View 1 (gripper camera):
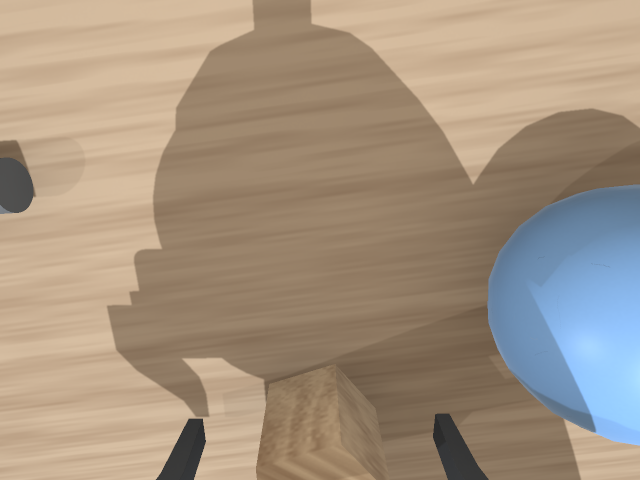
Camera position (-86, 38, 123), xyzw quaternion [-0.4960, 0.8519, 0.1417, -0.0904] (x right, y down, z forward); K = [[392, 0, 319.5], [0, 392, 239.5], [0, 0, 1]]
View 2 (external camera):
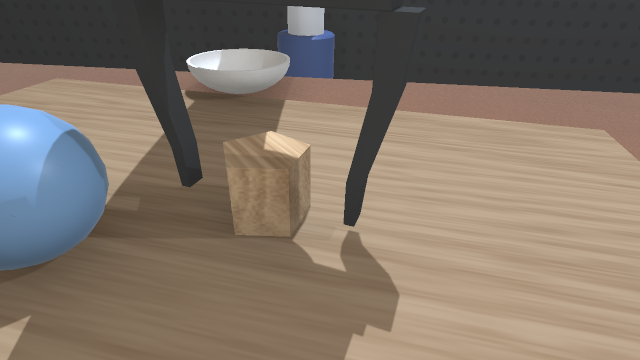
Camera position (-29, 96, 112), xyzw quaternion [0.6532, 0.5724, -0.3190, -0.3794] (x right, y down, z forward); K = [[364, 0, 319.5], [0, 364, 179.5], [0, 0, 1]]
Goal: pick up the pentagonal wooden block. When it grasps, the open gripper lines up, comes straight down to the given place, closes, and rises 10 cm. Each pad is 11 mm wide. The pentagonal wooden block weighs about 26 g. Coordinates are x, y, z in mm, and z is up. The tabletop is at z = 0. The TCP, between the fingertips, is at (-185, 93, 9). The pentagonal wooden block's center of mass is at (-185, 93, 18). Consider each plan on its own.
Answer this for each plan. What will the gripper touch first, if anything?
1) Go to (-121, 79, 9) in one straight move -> Nothing
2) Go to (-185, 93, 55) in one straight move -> Nothing
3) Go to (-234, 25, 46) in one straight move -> The pentagonal wooden block
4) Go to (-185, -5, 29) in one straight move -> The pentagonal wooden block
